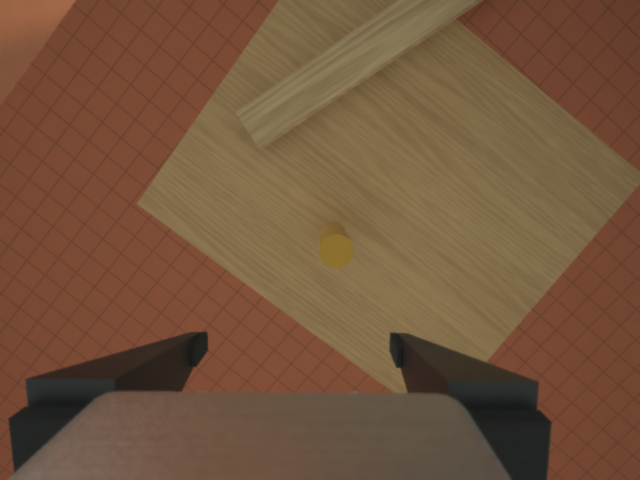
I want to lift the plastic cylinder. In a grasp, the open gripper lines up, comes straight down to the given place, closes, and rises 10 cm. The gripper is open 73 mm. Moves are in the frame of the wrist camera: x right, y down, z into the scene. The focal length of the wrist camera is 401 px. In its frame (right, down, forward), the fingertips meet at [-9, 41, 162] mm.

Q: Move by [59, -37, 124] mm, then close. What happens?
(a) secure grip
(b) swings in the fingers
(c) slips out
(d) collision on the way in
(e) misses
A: d
